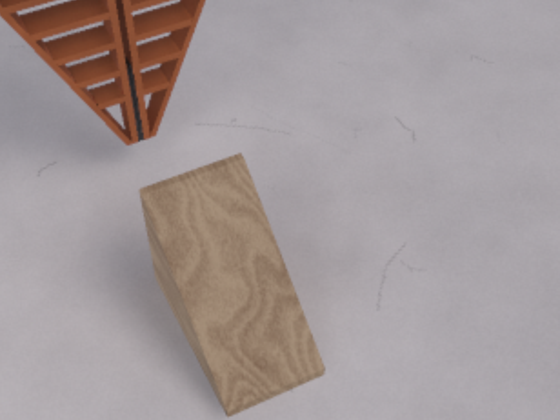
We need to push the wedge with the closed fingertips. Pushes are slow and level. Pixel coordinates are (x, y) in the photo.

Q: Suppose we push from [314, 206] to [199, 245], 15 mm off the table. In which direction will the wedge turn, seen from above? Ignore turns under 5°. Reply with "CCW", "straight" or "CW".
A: CCW
